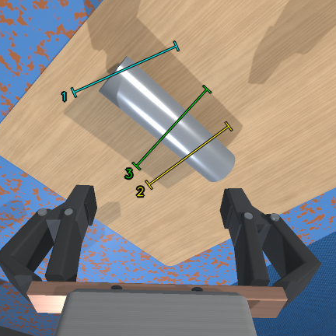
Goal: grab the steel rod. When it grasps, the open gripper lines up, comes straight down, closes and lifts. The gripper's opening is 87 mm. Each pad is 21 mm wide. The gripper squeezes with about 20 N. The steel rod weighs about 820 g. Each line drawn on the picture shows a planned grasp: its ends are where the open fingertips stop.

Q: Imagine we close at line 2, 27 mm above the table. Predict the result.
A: It slips out as the fingers close.
